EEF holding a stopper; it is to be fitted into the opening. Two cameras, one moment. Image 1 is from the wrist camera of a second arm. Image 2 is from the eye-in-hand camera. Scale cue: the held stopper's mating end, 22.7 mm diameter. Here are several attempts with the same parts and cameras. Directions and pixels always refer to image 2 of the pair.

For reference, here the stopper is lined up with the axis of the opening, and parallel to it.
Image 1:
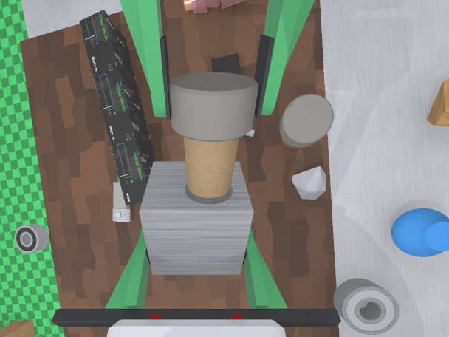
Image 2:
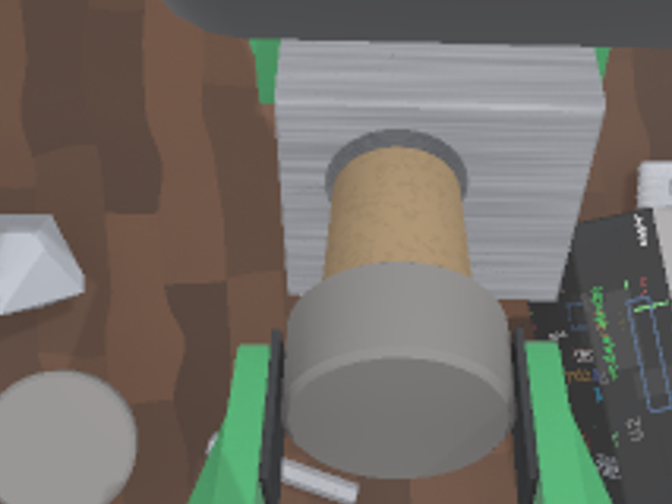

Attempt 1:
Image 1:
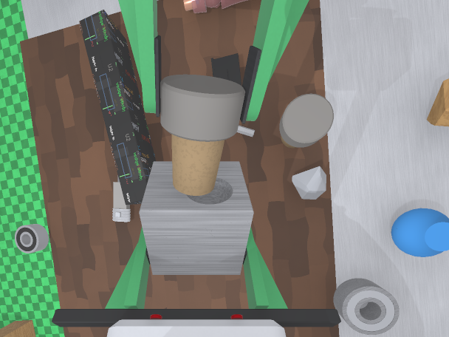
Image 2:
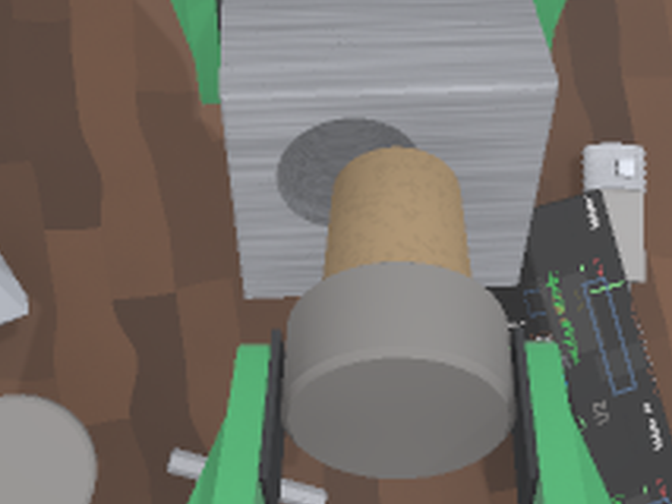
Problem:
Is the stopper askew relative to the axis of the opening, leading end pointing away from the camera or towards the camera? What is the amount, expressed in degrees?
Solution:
0 degrees

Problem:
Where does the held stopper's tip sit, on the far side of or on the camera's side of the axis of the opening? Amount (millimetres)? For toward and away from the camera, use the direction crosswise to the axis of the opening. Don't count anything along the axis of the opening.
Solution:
4.4 mm to the far side

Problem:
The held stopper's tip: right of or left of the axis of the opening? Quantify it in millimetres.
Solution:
7.0 mm right

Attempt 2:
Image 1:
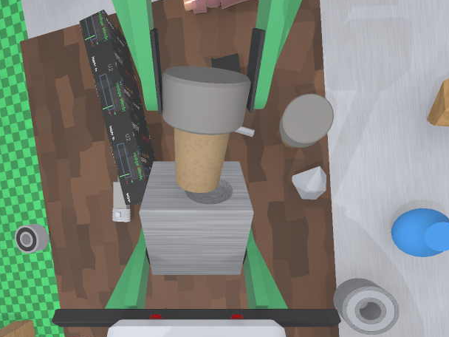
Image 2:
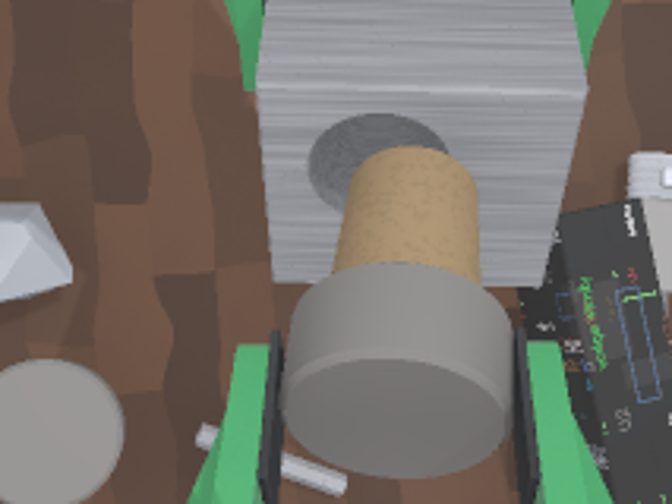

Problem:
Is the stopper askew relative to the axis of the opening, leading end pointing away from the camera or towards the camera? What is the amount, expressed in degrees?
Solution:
0 degrees

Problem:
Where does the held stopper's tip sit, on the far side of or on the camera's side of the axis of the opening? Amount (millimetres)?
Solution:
1.5 mm to the far side

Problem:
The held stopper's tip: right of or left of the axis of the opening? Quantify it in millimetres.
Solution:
5.5 mm right
